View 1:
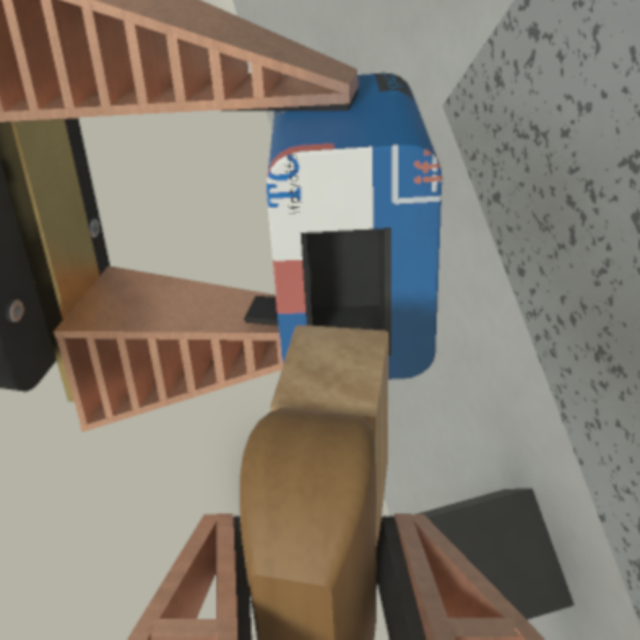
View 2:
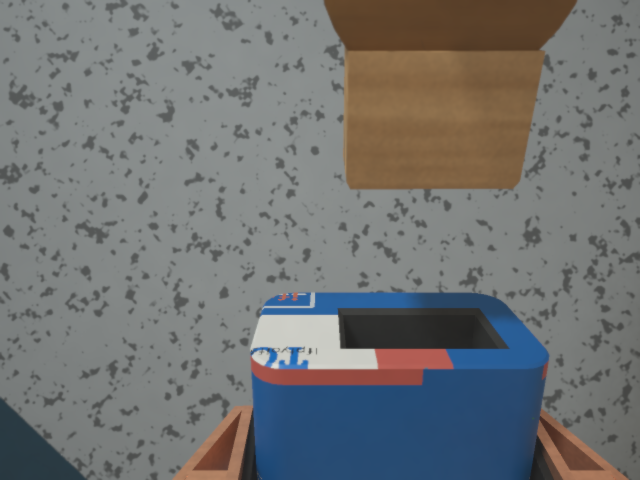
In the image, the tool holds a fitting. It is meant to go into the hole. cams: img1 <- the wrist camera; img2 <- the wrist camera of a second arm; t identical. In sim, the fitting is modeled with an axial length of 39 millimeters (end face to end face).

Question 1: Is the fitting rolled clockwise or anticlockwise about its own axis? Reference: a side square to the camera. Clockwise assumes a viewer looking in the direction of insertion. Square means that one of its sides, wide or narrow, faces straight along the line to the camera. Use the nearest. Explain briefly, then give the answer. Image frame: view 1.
Across its tip, its midline runs from [303, 388] to [386, 395]
Square to the camera, that would run from [304, 382] to [385, 401]
So it's rolled about 10° anticlockwise
Answer: anticlockwise
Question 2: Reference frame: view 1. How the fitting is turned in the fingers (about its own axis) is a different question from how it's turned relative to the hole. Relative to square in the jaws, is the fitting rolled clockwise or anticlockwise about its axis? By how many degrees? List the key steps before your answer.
Across its tip, its midline runs from [303, 388] to [386, 395]
Square in the fingers, that would run from [303, 384] to [386, 399]
So it's rolled about 7° anticlockwise
Answer: 7° anticlockwise
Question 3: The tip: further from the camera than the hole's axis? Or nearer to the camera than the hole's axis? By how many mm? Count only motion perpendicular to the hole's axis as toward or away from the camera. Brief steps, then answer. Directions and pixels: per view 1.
View 1: tip at [344, 392], hole at [347, 296]
View 2: tip at [423, 175], hole at [416, 326]
Let g be the gap along the axis, d the offset away from view 1's camera, and s the offset to the right in view 1
s ≈ -1.7 mm
In view 1 it looks 14.0 mm out along the axis: 0.55 g + 0.83 d + 0.01 s = 14.0
In view 2 it looks 23.0 mm out along the axis: 0.89 g + 0.11 d + 0.43 s = 23.0
Solving: g = 26.8 mm, d = -0.9 mm
Answer: 0.9 mm nearer
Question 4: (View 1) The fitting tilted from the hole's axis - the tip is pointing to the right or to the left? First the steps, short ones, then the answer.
Tip at [344, 392]
30 mm back along its center line: [310, 561]
If it were straight, that would be at [356, 566]
The difference has a component of 45.3 px to the left
At about 8.84 px/mm, that's 45.3 / 8.84 = 5.1 mm
Its rear end leans asin(5.1 / 30) = 10° that way, so its tip points to the right
Answer: right
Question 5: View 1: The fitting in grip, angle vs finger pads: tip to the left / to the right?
right
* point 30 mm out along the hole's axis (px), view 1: [357, 411]
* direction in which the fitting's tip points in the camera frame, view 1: [0.27, -0.51, 0.82]
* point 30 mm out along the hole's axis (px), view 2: [427, 151]
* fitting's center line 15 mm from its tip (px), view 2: [433, 72]
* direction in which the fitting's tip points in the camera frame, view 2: [0.00, 0.89, 0.45]
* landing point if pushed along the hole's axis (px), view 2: [413, 331]
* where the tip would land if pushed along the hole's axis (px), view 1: [337, 293]
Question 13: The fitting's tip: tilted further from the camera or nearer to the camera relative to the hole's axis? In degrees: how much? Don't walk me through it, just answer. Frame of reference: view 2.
10° further
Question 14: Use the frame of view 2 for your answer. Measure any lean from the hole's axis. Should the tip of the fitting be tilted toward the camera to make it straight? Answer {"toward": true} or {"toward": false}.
{"toward": true}
